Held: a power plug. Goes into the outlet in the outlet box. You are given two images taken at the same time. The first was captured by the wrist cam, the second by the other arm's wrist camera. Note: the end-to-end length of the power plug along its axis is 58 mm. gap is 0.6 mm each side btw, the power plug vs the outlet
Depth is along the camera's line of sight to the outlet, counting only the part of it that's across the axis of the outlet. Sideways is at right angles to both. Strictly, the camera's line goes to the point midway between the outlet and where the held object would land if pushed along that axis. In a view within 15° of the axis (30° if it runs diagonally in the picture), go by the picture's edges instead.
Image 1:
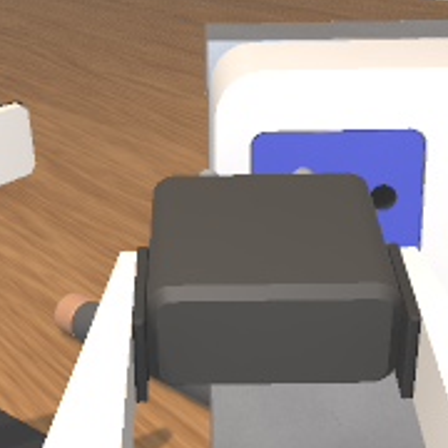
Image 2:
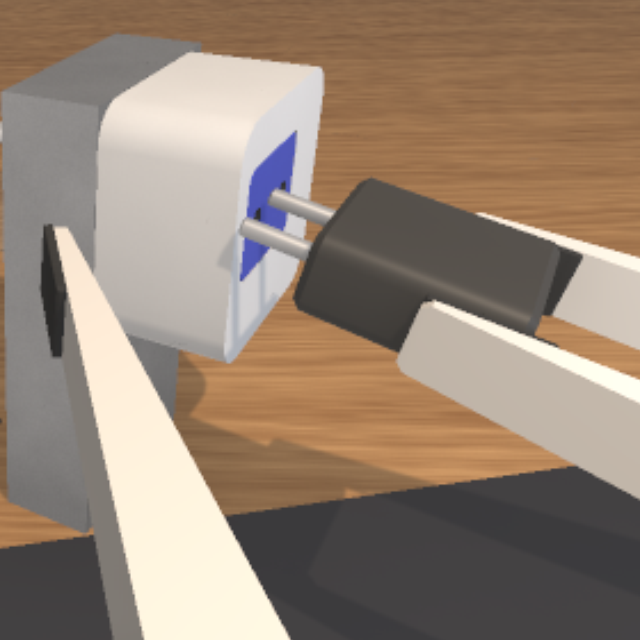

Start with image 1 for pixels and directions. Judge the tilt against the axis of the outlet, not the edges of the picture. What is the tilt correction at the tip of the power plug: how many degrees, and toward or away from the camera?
10° away from the camera

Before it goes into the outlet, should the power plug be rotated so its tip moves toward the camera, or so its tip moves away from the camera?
It should be rotated so its tip moves away from the camera.

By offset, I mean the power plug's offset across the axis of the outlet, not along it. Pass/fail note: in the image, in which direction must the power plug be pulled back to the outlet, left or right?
Right

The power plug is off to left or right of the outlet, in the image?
Left

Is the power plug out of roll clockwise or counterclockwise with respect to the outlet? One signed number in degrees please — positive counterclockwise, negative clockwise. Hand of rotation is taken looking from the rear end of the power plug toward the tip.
0

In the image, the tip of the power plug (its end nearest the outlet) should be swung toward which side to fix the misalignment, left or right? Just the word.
left

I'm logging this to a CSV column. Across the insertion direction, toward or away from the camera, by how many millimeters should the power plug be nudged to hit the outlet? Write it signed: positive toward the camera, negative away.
-10.8

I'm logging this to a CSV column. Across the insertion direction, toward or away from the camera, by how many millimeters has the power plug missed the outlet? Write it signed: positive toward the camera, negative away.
10.8
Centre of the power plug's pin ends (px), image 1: [255, 176]
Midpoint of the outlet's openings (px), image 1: [337, 198]
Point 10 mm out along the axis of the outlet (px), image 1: [343, 213]
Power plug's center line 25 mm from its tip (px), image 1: [262, 238]
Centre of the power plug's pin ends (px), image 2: [256, 210]
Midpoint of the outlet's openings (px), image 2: [269, 204]
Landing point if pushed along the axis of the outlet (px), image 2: [248, 208]
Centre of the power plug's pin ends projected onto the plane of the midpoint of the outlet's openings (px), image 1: [255, 174]

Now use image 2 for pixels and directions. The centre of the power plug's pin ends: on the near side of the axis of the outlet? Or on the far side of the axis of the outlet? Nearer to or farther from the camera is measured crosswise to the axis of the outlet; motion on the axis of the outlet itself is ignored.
Near side
